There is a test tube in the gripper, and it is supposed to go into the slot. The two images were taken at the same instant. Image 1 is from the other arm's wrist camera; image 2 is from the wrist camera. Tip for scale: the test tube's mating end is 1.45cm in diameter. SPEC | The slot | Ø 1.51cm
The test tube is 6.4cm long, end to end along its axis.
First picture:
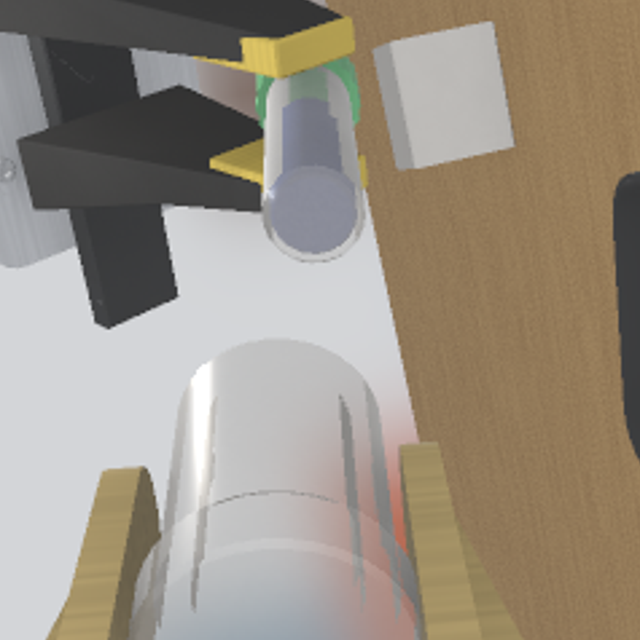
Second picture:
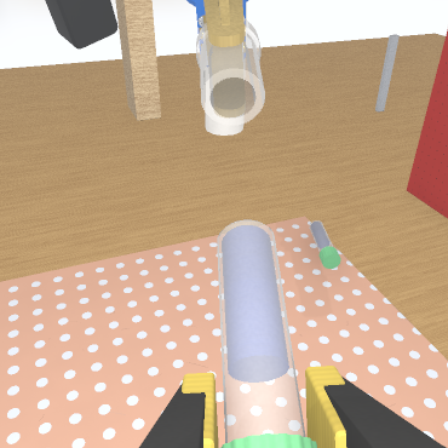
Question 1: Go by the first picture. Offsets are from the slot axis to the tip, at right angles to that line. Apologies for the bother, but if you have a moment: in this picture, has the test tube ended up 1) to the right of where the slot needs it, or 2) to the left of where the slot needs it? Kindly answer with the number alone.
1
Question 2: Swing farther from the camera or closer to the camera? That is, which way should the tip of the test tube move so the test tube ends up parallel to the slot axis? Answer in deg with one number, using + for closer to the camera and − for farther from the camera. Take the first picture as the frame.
0
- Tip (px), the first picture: (314, 218)
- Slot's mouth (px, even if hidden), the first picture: (279, 429)
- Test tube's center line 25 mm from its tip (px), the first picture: (311, 157)
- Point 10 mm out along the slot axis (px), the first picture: (279, 383)
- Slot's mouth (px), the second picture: (233, 98)
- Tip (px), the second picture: (245, 237)
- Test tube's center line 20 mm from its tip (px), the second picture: (252, 304)
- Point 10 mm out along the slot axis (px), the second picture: (234, 115)
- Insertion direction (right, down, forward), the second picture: [-0.05, -0.74, 0.67]
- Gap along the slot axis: 57.0 mm
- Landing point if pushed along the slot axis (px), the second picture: (233, 110)
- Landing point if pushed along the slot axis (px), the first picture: (324, 424)
